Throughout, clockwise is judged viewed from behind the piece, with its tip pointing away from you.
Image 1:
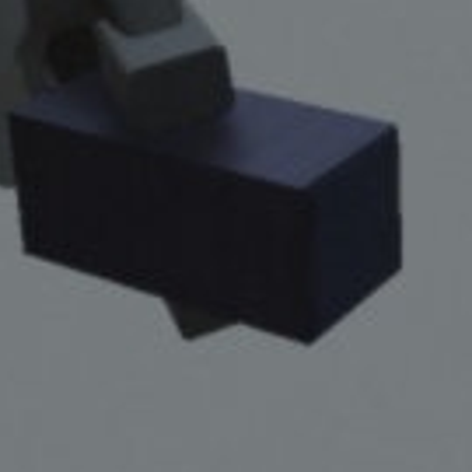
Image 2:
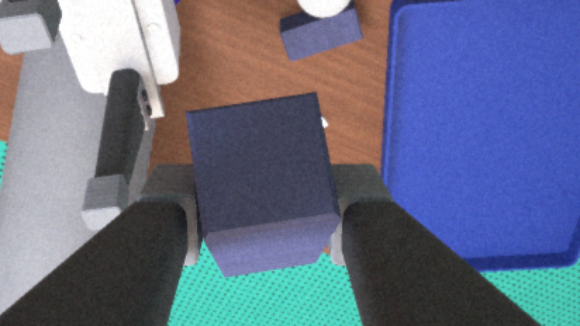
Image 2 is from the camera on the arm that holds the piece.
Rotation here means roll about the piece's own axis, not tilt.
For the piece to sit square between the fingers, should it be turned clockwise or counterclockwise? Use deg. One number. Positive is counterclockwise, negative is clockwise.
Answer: -9
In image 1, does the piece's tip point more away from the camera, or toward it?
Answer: toward
